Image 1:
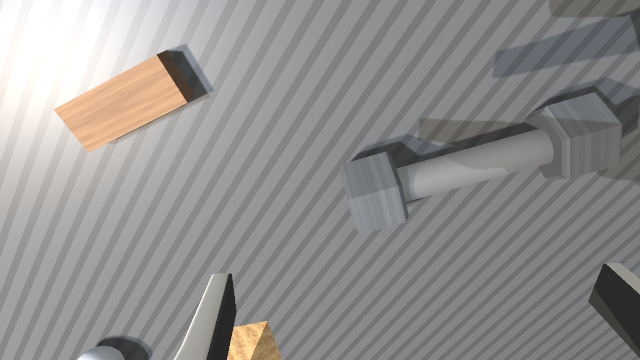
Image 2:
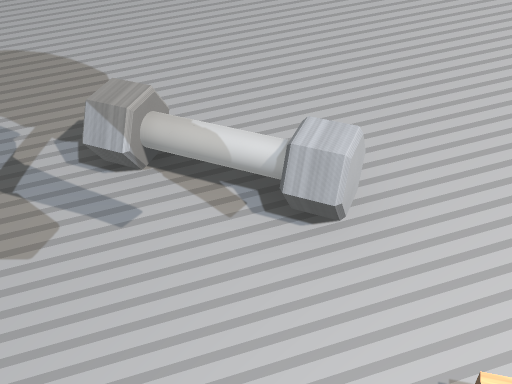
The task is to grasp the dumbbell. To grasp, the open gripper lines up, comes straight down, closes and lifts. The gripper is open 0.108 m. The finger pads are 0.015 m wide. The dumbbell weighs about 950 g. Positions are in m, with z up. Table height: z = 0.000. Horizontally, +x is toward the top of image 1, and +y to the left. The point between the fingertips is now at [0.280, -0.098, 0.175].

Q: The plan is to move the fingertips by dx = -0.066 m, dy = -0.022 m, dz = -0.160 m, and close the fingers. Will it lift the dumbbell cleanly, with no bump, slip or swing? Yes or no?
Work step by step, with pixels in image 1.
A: Open fingertips: [307, 208] and [451, 205]
Their height above the table: 0.014 m
Way in: clear.
The fingers overlap it by 0.034 m from their tips.
Width at the pads: 0.039 m
Once gripped, the pads press on it about 10° from head-on.
Weight: about 950 g
Center of mass: [469, 166], 0.072 m horizontally from the middle of where it's gripped
That's more twist than the pads can resist.
Answer: No

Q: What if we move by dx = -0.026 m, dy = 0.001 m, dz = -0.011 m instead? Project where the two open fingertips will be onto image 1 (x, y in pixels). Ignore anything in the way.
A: [245, 327] and [549, 318]

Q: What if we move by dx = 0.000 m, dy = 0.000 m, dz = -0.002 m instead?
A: [235, 287] and [590, 278]

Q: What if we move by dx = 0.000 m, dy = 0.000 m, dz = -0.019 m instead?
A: [243, 252] and [557, 245]

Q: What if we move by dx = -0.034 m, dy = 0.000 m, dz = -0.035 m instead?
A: [255, 296] and [513, 289]

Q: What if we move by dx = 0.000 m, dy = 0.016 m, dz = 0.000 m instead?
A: [179, 294] and [543, 284]

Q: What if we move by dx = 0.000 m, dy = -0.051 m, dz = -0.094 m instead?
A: [364, 161] and [569, 157]

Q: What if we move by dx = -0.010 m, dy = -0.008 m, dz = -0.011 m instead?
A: [266, 293] and [585, 284]
